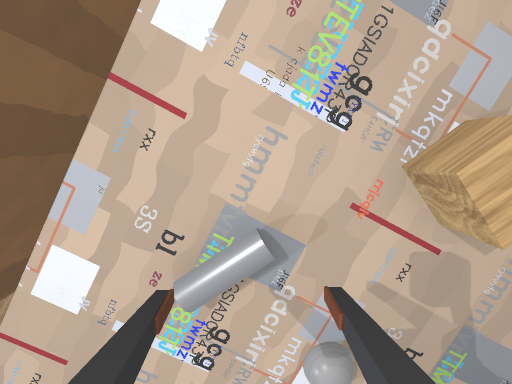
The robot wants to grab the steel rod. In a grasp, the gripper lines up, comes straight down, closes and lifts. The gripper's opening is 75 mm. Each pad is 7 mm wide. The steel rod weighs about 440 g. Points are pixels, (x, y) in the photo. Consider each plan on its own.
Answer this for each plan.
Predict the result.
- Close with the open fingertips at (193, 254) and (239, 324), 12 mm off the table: It's held firmly, and lifts cleanly.
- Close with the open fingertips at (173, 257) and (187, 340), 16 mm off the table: It slips out as the fingers close.
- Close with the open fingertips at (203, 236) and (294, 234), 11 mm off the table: It slips out as the fingers close.
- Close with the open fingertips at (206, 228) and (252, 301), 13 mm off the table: It's held firmly, and lifts cleanly.
